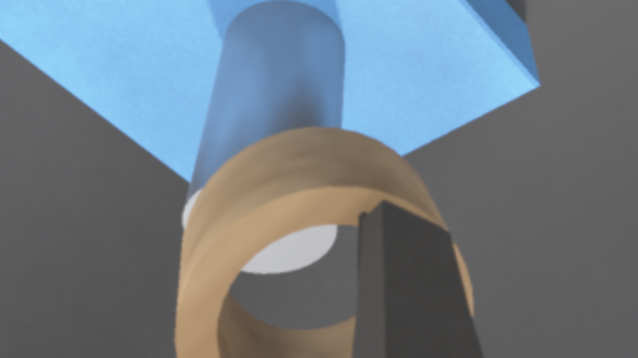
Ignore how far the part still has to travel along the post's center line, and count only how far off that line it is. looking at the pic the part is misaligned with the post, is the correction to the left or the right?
to the left
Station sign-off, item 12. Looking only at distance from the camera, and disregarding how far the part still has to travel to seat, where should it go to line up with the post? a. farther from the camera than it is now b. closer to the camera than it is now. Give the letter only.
a
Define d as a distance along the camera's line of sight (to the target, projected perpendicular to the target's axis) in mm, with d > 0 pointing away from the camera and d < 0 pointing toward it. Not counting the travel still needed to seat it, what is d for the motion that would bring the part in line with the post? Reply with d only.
13.5
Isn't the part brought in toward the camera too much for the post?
Yes
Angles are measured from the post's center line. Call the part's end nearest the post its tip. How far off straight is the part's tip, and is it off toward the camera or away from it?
25°, away from the camera
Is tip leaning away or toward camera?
away
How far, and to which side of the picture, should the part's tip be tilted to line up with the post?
7° to the right
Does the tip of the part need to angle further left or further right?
Further right
